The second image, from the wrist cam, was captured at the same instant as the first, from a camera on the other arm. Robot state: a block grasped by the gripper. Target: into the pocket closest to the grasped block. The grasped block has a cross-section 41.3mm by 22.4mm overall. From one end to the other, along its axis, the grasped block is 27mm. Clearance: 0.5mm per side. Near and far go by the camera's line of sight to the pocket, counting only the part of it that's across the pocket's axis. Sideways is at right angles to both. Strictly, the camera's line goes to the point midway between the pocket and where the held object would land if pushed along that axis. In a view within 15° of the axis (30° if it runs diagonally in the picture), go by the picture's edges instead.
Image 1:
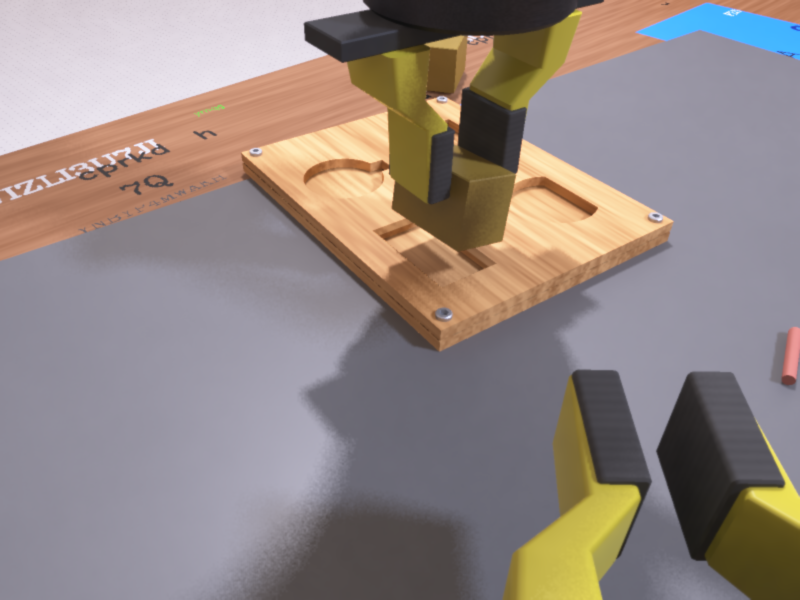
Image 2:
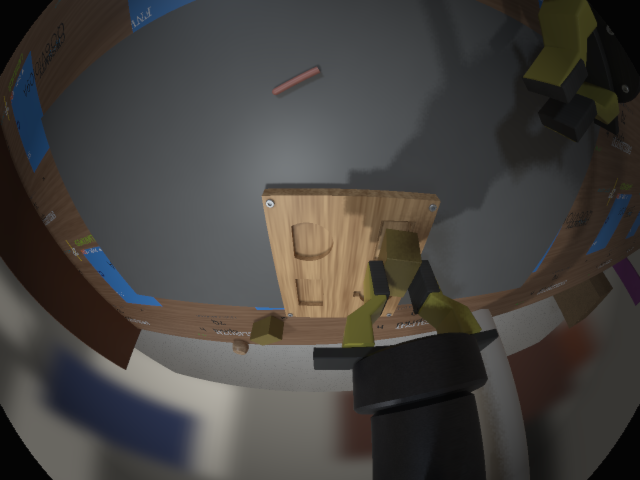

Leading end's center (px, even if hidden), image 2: [395, 250]
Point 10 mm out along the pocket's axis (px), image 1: [433, 225]
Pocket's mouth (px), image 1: [432, 246]
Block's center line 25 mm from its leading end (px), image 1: [455, 163]
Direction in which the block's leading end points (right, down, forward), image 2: [0.19, -0.70, 0.69]
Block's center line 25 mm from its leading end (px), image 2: [396, 277]
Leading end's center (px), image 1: [445, 225]

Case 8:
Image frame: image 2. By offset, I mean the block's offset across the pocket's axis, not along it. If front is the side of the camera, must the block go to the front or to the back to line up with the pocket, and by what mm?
To the back, 5 mm.

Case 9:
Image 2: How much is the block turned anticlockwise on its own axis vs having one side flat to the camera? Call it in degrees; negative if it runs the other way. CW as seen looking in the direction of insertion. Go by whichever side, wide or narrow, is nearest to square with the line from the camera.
-16
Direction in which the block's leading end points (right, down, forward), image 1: [-0.11, 0.86, 0.50]
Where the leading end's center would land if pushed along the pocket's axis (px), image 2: [391, 240]
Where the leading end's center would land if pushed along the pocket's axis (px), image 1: [443, 250]
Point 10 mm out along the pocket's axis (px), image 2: [395, 253]
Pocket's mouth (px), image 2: [392, 244]
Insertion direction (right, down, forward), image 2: [0.02, -0.66, 0.75]
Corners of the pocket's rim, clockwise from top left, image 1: [378, 231], [424, 214], [489, 262], [442, 283]
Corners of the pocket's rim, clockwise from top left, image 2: [383, 222], [413, 223], [400, 262], [374, 262]

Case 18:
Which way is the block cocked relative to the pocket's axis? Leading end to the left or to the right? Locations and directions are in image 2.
Right

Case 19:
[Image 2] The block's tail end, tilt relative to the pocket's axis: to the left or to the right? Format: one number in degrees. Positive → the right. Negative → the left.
-11
